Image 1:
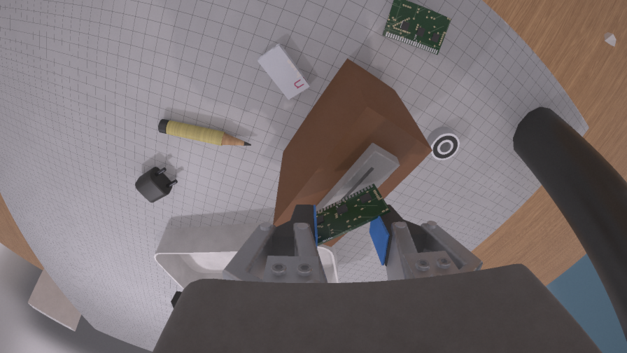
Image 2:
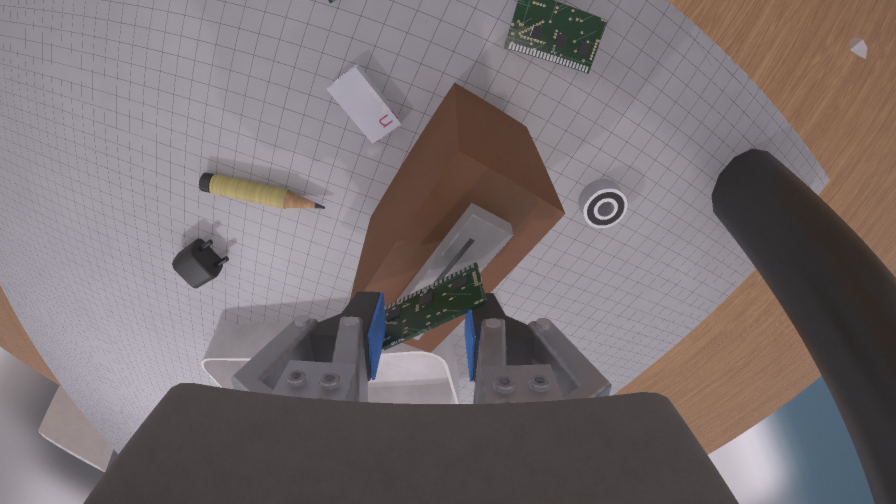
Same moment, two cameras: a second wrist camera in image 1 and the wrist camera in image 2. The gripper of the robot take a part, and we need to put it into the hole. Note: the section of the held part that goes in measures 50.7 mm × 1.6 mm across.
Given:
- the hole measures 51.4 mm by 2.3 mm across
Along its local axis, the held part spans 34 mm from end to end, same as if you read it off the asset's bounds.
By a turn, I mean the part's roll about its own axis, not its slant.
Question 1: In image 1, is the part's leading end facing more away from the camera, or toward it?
Away
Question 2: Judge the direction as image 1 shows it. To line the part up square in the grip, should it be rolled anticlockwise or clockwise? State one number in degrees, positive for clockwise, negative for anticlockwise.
29
